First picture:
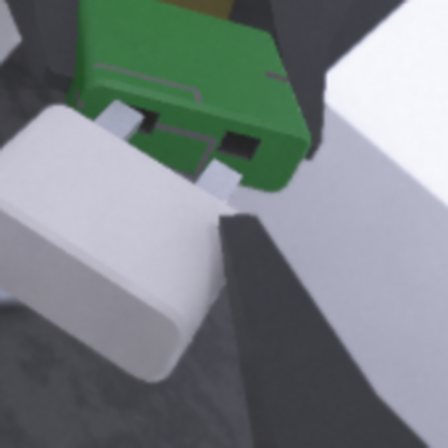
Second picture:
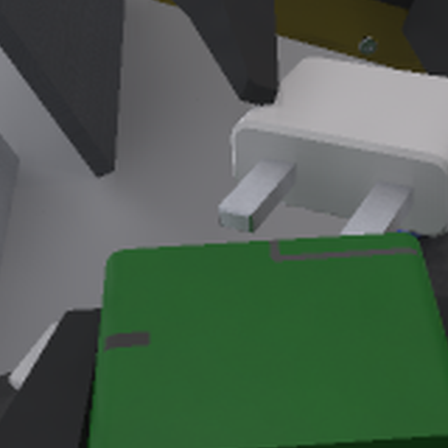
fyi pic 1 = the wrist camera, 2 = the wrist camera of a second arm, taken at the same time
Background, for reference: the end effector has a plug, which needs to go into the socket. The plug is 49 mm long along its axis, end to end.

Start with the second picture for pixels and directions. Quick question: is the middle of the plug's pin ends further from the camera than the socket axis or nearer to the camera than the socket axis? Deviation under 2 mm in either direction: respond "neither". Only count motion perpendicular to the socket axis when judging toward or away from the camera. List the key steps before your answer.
The second picture: tip at [294, 234], socket at [272, 268]
The first picture: tip at [175, 143], socket at [188, 132]
Let g be the gap along the axis, d the offset away from the second picture's camera, and s the offset to the right in the second picture
s ≈ 4.2 mm
In the second picture it looks 5.0 mm out along the axis: 0.65 g - 0.76 d + 0.02 s = 5.0
In the first picture it looks 1.5 mm out along the axis: 0.59 g + 0.65 d - 0.48 s = 1.5
Solving: g = 6.7 mm, d = -0.7 mm
=> neither
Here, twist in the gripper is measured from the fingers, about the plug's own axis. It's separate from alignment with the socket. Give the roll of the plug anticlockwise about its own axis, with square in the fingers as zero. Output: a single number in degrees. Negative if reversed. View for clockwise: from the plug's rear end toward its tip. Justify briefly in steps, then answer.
Across its tip, its midline runs from [217, 217] to [376, 253]
Square in the fingers, that would run from [221, 190] to [369, 280]
So it's rolled about 23° clockwise
=> -23
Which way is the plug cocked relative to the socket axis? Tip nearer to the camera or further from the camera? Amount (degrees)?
Nearer, 6 degrees
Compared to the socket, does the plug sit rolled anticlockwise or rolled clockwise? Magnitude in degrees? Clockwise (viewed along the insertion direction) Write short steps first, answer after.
Across its tip, its midline runs from [217, 217] to [376, 253]
Matched to the socket, that would run from [217, 215] to [376, 255]
So it's rolled about 2° clockwise
=> Clockwise, 2 degrees
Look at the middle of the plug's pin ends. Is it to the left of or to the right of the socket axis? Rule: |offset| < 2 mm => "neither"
Right
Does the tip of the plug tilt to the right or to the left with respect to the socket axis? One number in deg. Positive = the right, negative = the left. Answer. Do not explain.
-28
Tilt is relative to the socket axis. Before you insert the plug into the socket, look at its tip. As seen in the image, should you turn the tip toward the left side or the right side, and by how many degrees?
The right side, 28 degrees
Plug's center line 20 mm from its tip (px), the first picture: [134, 194]
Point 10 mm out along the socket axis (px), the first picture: [195, 162]
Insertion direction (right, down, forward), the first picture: [-0.05, -0.60, 0.80]
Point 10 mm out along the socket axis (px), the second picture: [268, 229]
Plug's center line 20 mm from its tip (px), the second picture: [340, 176]
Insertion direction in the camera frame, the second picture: [0.08, 0.61, -0.79]
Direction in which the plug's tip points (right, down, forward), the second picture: [-0.41, 0.52, -0.75]
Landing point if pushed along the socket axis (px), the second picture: [298, 261]
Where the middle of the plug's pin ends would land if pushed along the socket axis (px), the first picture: [171, 123]
